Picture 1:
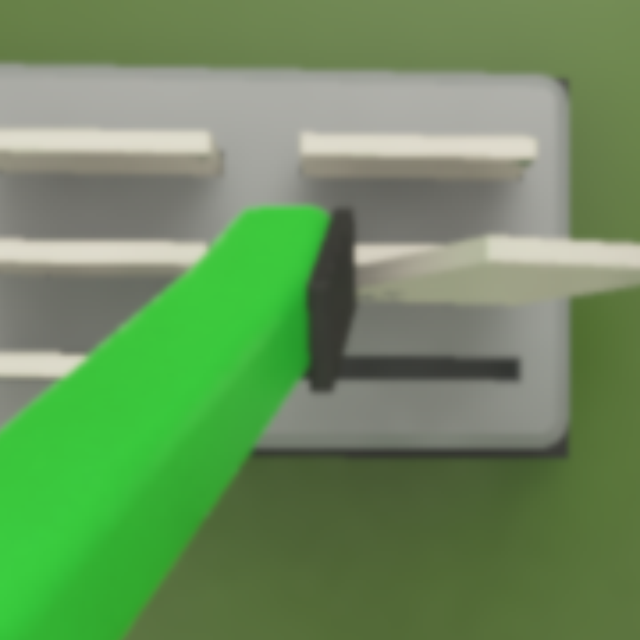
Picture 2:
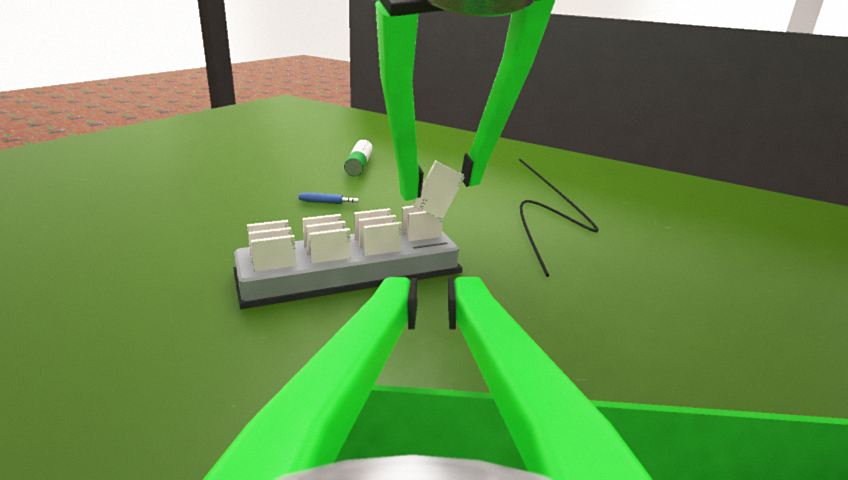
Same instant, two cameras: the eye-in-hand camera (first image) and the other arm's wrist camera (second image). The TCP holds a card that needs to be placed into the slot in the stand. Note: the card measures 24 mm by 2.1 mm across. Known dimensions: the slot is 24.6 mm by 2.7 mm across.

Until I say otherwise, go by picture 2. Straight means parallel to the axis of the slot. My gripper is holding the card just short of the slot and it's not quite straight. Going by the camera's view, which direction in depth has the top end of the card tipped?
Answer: Away from the camera
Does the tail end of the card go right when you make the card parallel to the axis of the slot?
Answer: no
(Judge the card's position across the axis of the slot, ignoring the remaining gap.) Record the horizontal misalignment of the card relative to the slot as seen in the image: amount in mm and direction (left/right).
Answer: 3.3 mm left
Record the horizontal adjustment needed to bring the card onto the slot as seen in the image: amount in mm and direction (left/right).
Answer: 3.3 mm right
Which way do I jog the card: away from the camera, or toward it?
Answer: toward
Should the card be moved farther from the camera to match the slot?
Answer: No
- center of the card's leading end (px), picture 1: (414, 291)
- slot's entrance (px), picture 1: (409, 368)
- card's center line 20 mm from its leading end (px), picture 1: (527, 269)
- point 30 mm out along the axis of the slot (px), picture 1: (421, 367)
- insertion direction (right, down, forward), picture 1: [-0.08, 0.16, 0.98]
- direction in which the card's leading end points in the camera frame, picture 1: [-0.55, 0.19, 0.81]
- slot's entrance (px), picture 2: (430, 245)
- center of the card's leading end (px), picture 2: (427, 212)
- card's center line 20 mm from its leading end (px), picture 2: (441, 185)
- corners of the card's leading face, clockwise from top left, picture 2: (411, 205), (441, 218), (442, 219), (413, 206)
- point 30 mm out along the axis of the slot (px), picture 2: (433, 202)
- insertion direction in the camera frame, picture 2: [-0.04, 0.90, 0.44]
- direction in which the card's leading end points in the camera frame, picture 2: [-0.46, 0.87, 0.17]
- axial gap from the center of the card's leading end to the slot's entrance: 2.03 cm
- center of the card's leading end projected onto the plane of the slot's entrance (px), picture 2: (426, 240)
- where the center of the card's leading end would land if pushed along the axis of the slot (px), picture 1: (407, 299)
